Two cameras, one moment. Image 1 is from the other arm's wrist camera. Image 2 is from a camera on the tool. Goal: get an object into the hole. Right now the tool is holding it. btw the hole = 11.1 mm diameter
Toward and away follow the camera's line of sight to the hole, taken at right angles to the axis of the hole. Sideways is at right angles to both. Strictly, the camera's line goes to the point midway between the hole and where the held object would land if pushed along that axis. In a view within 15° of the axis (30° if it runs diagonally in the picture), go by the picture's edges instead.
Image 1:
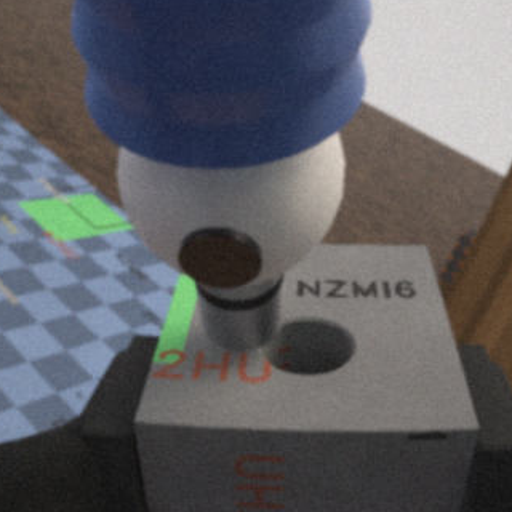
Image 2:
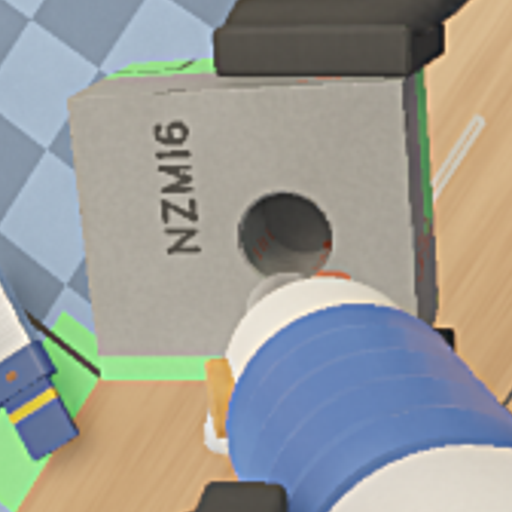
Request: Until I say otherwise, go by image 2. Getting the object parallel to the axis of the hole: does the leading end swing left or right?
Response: right
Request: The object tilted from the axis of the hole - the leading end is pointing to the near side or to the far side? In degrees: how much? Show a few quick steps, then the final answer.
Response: Leading end at (285, 311)
50 mm back along its center line: (390, 491)
If it were straight, that would be at (175, 509)
The difference has a component of 106.9 px to the near side
At about 10.52 px/mm, that's 106.9 / 10.52 = 10.2 mm
Its rear end leans asin(10.2 / 50) = 12° that way, so its leading end points to the far side
Answer: far side, 12°
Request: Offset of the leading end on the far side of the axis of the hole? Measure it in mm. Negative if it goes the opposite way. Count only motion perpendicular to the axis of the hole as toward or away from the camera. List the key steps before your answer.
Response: Image 2: leading end at (285, 311), hole at (285, 239)
Image 1: leading end at (242, 318), hole at (306, 344)
Let g be the gap along the axis, d the offset away from image 2's camera, and s the offset to the right in image 2
s ≈ 4.3 mm
In image 2 it looks 7.0 mm out along the axis: 0.34 g + 0.94 d - 0.04 s = 7.0
In image 1 it looks 2.8 mm out along the axis: 0.8 g + 0.33 d - 0.5 s = 2.8
Solving: g = 3.6 mm, d = 6.3 mm
Answer: 6.3
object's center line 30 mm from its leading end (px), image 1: (227, 118)
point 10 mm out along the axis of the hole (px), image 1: (309, 273)
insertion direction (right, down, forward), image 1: [-0.01, 0.93, 0.36]
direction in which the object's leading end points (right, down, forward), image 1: [0.00, 0.75, 0.66]
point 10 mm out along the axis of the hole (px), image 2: (269, 264)
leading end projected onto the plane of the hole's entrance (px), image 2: (291, 301)
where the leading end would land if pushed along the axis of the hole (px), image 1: (242, 342)
